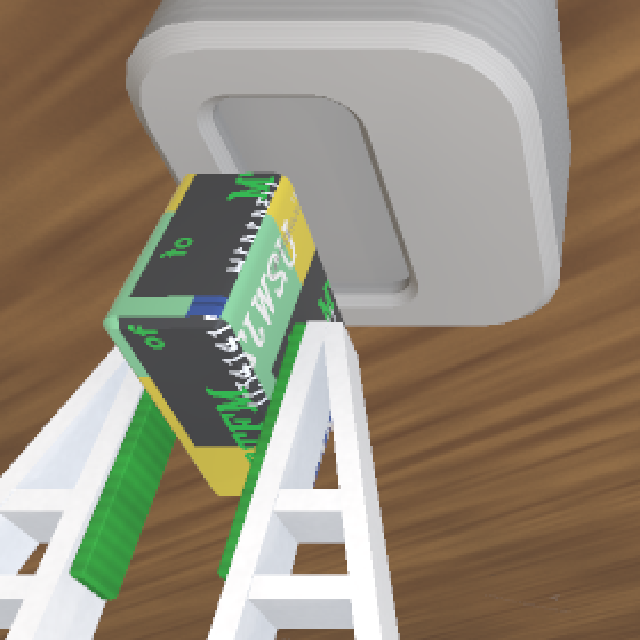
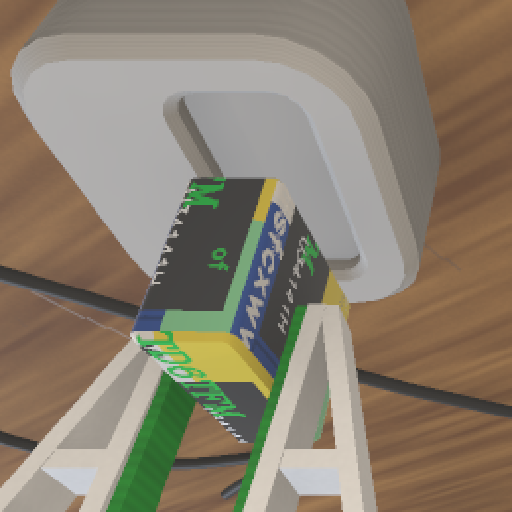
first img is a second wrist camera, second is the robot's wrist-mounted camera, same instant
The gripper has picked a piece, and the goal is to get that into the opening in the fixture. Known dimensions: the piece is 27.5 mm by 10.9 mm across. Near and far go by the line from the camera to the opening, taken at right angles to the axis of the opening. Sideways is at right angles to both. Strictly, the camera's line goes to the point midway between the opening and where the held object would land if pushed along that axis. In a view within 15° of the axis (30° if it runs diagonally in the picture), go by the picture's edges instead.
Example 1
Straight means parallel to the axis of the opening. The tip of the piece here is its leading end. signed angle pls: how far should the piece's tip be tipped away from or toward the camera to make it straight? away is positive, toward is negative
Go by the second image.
+5°
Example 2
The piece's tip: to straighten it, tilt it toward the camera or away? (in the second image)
Away, by 5°.
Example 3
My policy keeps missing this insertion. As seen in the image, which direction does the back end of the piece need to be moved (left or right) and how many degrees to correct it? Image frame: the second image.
Left, 2 degrees
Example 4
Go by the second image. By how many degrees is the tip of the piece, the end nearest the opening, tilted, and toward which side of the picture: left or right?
2° to the left
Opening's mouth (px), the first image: [319, 214]
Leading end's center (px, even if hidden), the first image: [277, 268]
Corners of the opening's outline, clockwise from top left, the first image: [197, 104], [346, 104], [414, 301], [297, 301]
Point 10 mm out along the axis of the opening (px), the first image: [298, 279]
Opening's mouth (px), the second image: [276, 198]
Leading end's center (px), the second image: [279, 247]
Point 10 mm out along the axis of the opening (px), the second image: [256, 254]
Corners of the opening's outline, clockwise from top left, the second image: [163, 99], [295, 99], [364, 275], [261, 275]
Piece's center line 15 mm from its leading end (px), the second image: [249, 349]
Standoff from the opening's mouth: 8.6 mm
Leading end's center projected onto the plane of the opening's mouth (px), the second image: [296, 199]
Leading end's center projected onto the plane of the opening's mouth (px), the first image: [296, 213]
